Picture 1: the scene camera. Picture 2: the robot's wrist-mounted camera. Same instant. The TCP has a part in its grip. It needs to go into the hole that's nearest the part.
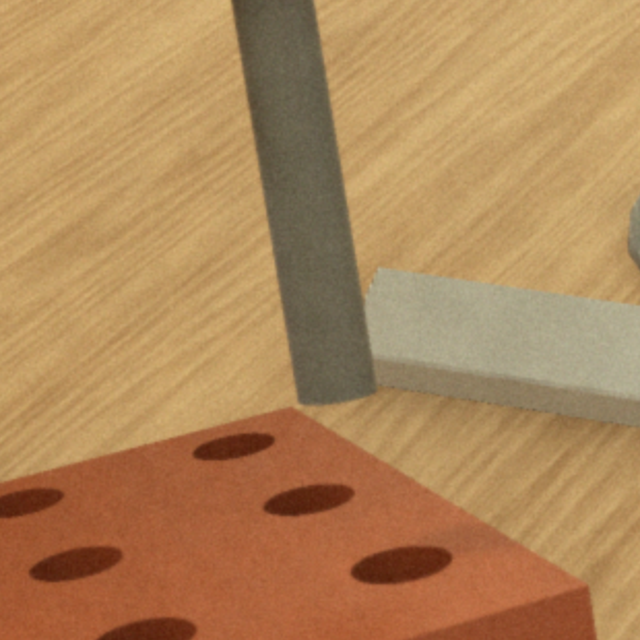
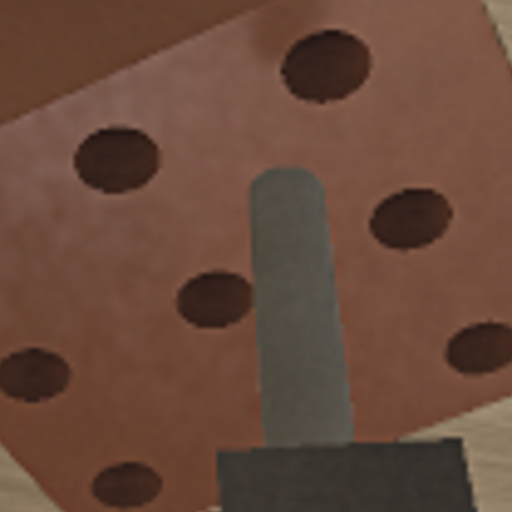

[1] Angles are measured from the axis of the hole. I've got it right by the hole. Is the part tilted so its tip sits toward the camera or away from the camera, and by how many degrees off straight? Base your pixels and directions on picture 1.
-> Tip toward the camera, 5°

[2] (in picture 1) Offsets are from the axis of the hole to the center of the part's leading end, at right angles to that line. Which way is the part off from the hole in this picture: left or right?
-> left

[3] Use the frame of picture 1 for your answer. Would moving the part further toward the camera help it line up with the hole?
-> Yes

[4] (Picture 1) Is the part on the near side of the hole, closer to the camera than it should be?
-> No

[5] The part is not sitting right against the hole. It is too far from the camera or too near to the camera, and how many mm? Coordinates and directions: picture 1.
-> Too far from the camera, by 9 mm.
